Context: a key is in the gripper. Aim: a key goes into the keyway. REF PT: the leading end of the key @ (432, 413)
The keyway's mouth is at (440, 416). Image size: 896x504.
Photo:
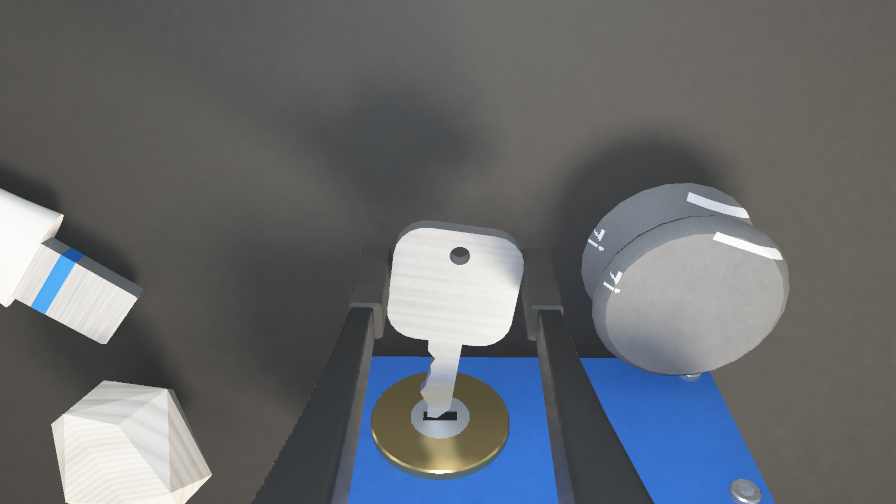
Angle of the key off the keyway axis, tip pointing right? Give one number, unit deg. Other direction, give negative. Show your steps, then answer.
Tip at (432, 413)
30 mm back along its center line: (451, 300)
If it were straight, that would be at (430, 305)
The difference has a component of 20.8 px right
At about 4.93 px/mm, that's 20.8 / 4.93 = 4.2 mm
Its back end leans asin(4.2 / 30) = 8° that way, so its tip points left
Answer: -8
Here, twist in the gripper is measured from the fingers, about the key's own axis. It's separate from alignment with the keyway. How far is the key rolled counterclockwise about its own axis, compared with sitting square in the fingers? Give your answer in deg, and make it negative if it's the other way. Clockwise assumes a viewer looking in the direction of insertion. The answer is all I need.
0
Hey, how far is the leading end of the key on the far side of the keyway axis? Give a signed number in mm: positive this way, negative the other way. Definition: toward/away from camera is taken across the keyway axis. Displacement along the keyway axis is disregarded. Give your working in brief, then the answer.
Tip at (432, 413), keyway at (440, 416)
Gap along the axis ≈ 0.4 mm
Pushed straight in, it lands at (432, 414)
Its miss has a component of 1.3 px farther from the camera
Scale that way ≈ 3.25 px/mm
Offset = 1.3 / 3.25 = 0.4 mm
Answer: 0.4
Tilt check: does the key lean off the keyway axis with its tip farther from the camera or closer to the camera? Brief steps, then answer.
Tip at (432, 413)
30 mm back along its center line: (451, 300)
If it were straight, that would be at (430, 305)
The difference has a component of 6.1 px farther from the camera
At about 2.89 px/mm, that's 6.1 / 2.89 = 2.1 mm
Its back end leans asin(2.1 / 30) = 4° that way, so its tip points closer to the camera
Answer: Closer
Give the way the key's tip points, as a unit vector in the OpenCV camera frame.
[-0.14, 0.88, 0.46]
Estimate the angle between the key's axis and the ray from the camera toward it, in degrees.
49°
